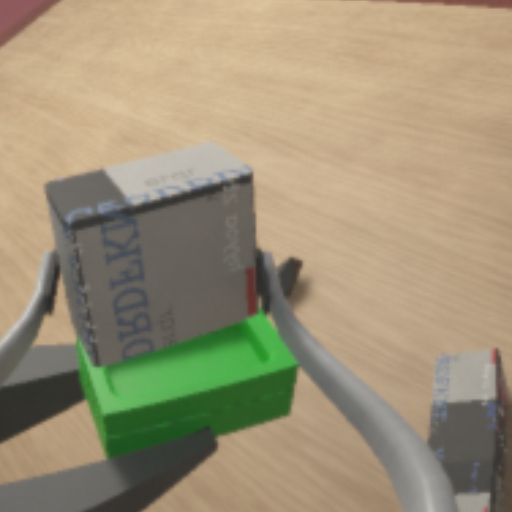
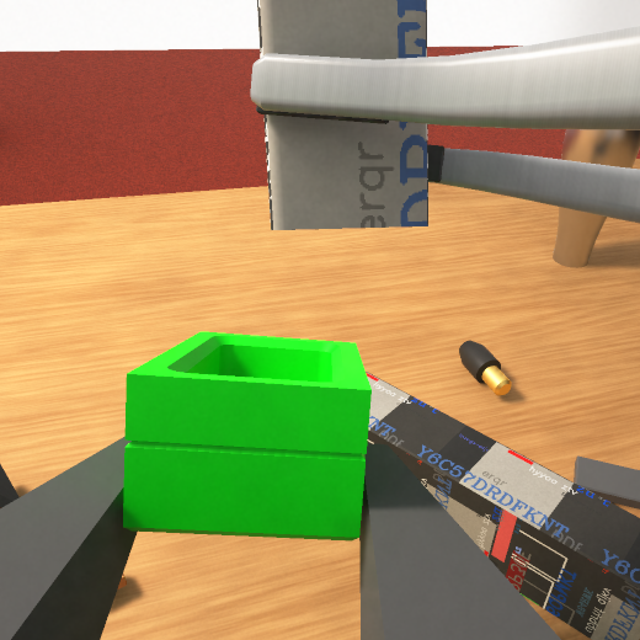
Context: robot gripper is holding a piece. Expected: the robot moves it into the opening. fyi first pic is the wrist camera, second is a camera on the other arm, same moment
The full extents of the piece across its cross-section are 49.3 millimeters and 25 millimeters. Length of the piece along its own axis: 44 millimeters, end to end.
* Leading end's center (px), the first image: (164, 317)
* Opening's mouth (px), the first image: (184, 348)
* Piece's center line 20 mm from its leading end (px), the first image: (156, 258)
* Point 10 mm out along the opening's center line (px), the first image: (184, 326)
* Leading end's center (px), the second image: (339, 225)
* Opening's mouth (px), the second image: (268, 354)
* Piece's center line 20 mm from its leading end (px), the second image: (334, 114)
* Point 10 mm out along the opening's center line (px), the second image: (271, 307)
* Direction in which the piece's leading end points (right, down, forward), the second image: [0.02, 0.97, 0.23]
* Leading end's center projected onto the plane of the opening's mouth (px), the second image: (328, 367)
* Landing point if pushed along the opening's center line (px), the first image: (164, 382)
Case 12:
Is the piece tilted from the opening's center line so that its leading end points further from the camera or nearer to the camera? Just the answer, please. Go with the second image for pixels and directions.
Further
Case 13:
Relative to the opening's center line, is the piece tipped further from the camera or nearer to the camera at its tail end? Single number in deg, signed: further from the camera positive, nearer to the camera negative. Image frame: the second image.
-4
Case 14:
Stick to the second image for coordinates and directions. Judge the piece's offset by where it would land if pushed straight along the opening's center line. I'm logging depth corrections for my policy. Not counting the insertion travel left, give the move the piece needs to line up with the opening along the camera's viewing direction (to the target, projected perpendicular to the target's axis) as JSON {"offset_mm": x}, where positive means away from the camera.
{"offset_mm": 11.4}
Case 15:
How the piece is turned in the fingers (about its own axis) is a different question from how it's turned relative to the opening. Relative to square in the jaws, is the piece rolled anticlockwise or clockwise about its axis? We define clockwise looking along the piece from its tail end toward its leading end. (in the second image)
Anticlockwise
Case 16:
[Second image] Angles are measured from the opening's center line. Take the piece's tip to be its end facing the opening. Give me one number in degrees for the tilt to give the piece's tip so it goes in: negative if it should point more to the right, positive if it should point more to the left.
+7°
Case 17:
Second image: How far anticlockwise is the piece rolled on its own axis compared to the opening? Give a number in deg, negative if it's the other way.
4
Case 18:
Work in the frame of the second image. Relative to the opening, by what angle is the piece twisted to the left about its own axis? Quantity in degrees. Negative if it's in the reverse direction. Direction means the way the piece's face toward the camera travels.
-4
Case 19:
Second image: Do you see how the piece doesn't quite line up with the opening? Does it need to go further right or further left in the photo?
It needs to go further left.
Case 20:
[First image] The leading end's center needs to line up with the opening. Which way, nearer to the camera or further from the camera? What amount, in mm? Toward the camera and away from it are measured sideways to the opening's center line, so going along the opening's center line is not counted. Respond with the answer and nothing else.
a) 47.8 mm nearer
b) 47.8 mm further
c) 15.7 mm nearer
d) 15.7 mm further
d
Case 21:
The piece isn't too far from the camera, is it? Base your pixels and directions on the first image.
No, it isn't.
